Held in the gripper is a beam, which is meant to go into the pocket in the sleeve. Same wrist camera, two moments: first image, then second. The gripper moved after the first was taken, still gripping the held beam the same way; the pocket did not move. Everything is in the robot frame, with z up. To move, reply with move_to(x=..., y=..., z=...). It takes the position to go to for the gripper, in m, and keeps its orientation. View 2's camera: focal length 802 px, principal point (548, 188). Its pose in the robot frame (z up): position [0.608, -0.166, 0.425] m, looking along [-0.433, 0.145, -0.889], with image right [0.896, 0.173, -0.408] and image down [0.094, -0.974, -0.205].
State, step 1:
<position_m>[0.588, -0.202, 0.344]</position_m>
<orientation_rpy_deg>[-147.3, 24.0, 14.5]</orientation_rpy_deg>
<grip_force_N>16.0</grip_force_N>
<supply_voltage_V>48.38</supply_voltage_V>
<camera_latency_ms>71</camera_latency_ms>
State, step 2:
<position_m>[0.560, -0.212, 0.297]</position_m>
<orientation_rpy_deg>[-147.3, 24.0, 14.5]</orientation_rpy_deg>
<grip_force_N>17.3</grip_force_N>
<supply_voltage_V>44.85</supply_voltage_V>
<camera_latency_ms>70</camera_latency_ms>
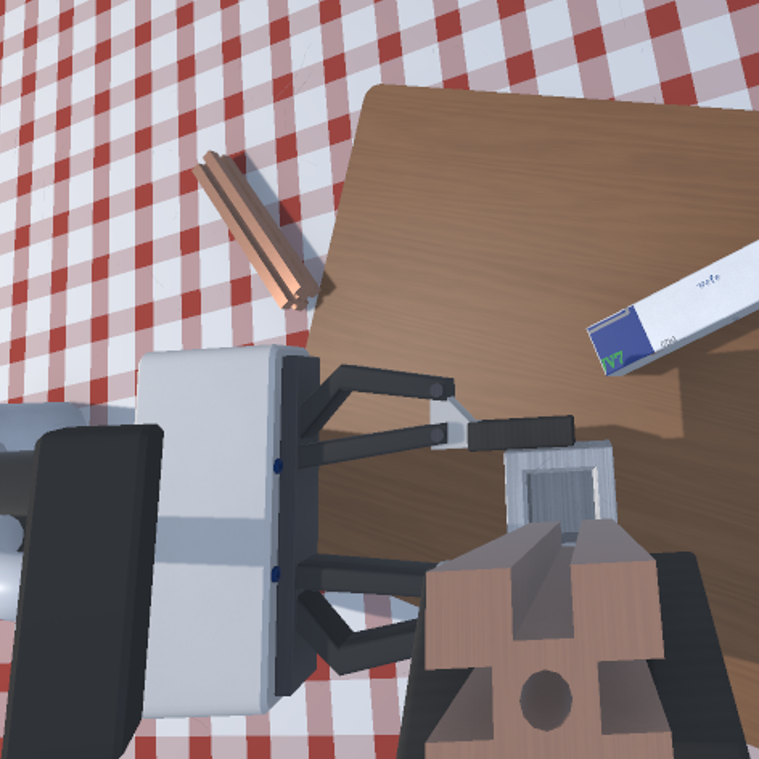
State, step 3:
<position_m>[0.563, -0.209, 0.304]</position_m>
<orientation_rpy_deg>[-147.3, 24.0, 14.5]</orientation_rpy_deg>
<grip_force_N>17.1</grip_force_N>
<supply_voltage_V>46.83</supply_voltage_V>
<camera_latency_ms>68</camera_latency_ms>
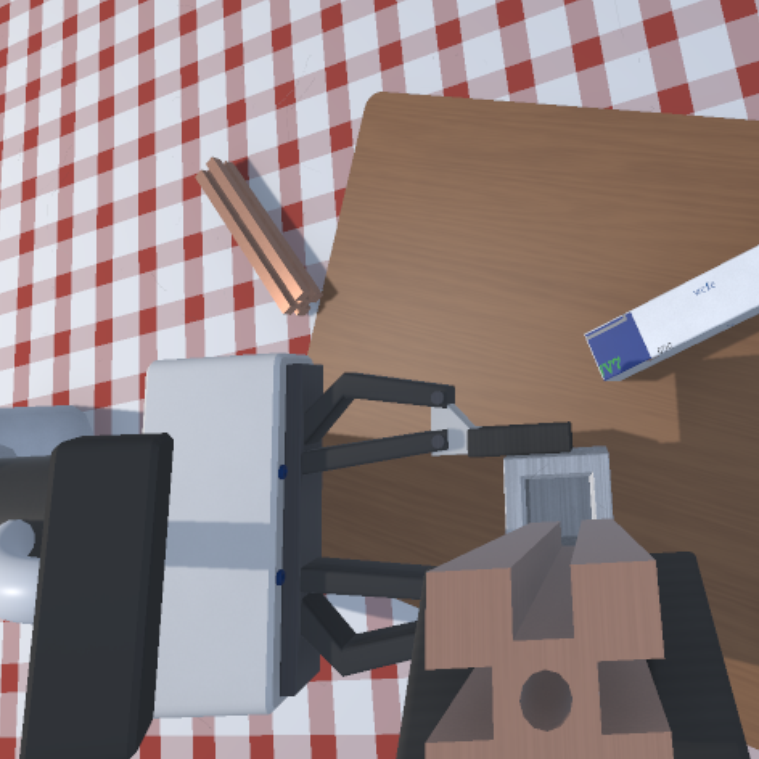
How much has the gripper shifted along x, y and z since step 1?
[-0.025, -0.007, -0.040]
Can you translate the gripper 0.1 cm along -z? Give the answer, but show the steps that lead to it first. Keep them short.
Now at [0.563, -0.209, 0.304]
Move by [0.000, 0.000, -0.001]
x: 0.563 + 0.000 = 0.563
y: -0.209 + 0.000 = -0.209
z: 0.304 - 0.001 = 0.303
Answer: move_to(x=0.563, y=-0.209, z=0.303)
